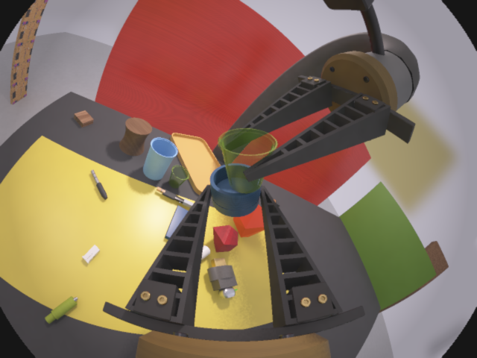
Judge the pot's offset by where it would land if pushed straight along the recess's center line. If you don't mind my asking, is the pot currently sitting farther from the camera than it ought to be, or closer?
closer

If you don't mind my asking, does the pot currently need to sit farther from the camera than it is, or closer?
farther

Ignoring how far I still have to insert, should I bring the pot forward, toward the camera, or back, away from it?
I should bring it back.

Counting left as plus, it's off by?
-7 mm

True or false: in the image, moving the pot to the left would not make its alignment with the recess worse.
True

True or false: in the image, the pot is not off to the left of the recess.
True
